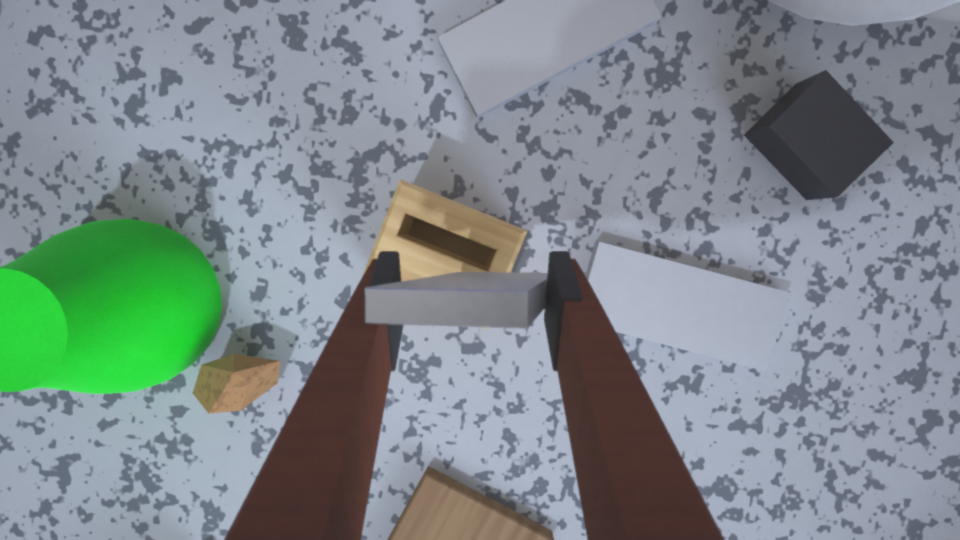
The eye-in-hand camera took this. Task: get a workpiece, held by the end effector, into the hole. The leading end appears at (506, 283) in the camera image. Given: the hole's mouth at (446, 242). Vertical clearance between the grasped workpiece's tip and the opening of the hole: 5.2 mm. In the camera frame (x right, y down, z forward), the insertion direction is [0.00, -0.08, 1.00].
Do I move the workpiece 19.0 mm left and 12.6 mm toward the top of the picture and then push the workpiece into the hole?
Not yet. Swing the workpiece's rear end 12 degrees right, pivoting on its leading end. Roll it 22 degrees clockwise, as seen from its rear end. Then make that move, and slide it straight in.
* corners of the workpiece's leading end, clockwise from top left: (458, 271), (556, 272), (555, 294), (458, 292)
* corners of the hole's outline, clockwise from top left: (405, 213), (496, 250), (487, 271), (396, 235)
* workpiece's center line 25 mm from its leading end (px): (492, 288)
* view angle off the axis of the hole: 3 degrees
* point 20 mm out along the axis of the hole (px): (443, 244)
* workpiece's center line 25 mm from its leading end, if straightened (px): (511, 291)
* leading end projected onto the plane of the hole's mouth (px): (505, 281)
